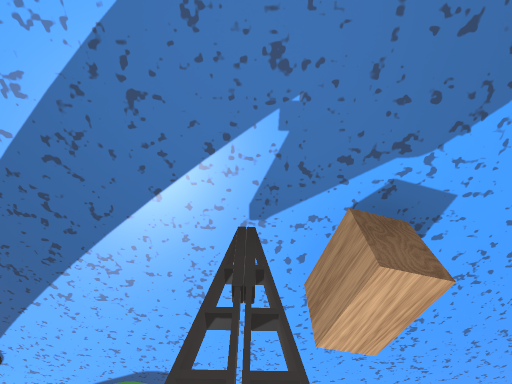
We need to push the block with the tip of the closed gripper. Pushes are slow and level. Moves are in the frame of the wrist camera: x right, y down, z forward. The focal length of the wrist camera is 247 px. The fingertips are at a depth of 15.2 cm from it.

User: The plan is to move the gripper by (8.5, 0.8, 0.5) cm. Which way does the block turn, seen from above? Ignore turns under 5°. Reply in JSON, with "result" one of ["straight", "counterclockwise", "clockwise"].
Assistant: {"result": "clockwise"}

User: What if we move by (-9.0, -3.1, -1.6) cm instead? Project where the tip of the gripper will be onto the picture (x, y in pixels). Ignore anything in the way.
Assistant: (81, 184)

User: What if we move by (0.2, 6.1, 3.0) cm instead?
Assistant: (250, 311)
